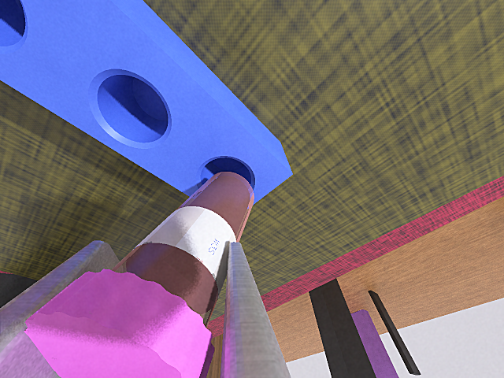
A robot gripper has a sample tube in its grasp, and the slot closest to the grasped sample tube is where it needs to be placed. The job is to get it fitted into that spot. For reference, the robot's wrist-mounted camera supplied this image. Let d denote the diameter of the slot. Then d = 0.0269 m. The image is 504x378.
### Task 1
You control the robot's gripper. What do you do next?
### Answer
Tilt the sample tube's back end 15 deg to the right and 11 deg away from the viewer, pivoting on its tip. Shift the sample tube 3 mm to the left and 5 mm toward the viewer. Then push it straight in.
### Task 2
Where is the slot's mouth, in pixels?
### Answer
(225, 182)
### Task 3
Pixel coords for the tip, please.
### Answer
(229, 194)
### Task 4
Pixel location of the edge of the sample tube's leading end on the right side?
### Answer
(251, 199)
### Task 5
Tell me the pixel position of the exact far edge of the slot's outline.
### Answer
(224, 201)
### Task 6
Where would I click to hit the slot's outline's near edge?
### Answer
(227, 159)
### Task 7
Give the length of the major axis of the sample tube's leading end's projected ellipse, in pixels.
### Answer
45
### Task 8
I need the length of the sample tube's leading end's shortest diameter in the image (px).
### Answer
39
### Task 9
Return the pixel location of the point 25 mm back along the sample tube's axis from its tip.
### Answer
(212, 221)
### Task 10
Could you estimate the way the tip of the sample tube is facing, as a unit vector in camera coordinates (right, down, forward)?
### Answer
[0.18, -0.40, 0.90]
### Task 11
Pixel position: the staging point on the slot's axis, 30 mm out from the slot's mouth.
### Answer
(221, 226)
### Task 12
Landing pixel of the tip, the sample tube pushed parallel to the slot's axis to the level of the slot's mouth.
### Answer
(230, 190)
